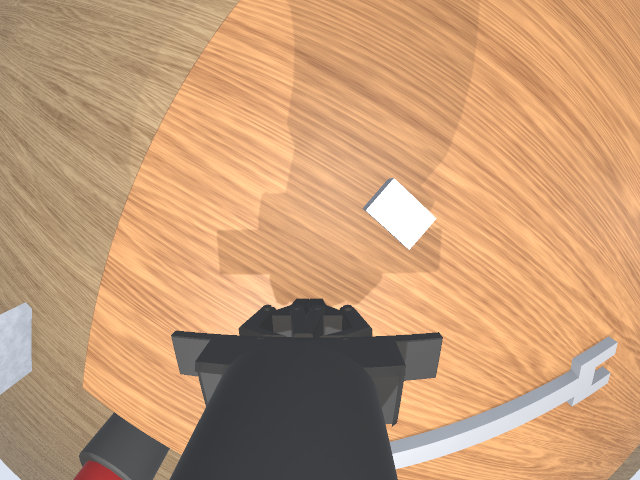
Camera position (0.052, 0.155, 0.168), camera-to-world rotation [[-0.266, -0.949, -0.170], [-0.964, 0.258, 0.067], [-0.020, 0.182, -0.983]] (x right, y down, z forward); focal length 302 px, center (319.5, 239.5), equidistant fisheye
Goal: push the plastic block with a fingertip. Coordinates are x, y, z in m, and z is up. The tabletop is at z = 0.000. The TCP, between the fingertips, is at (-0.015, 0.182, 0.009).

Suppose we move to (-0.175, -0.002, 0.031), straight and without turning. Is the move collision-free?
Yes.

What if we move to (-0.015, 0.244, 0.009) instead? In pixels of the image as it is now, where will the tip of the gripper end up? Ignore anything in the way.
(214, 333)
